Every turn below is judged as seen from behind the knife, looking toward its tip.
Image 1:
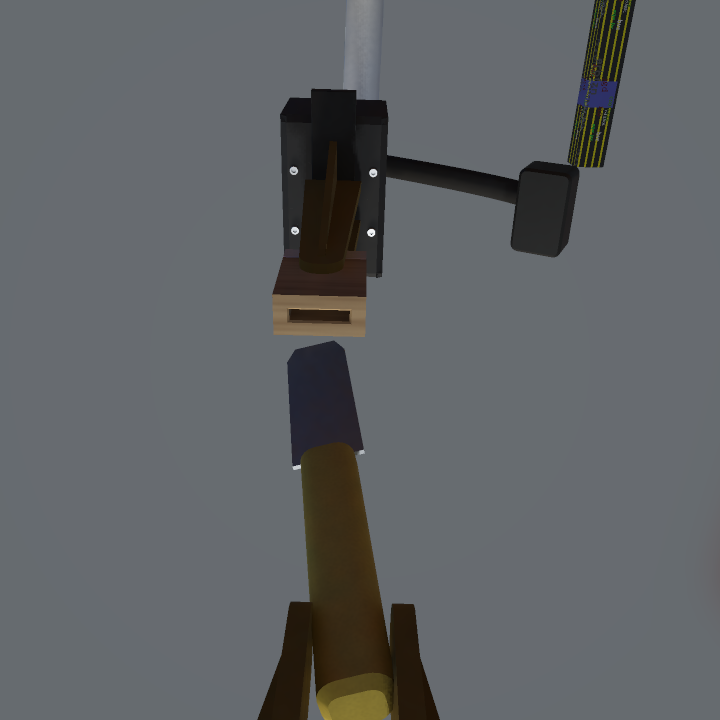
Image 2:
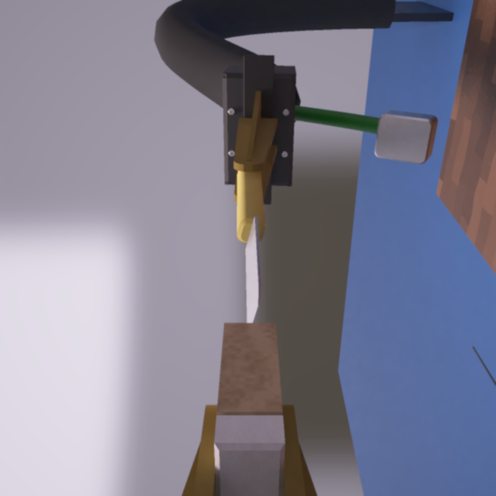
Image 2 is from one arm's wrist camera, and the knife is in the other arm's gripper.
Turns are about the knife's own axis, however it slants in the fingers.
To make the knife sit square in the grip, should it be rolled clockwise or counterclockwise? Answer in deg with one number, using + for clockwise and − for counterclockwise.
13
